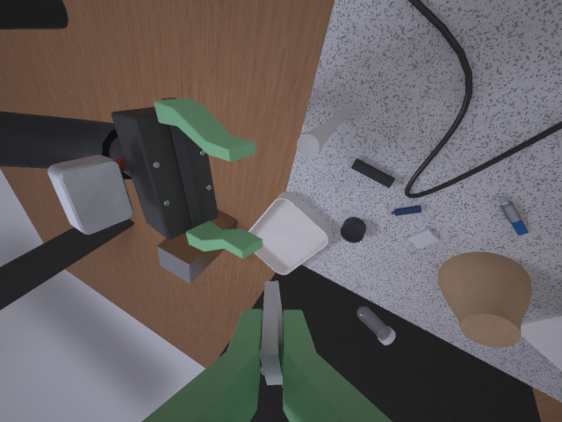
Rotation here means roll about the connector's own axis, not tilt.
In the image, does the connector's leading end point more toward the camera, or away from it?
Away
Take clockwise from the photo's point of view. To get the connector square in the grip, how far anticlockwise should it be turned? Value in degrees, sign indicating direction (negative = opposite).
-6
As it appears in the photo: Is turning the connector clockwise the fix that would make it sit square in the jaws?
Yes
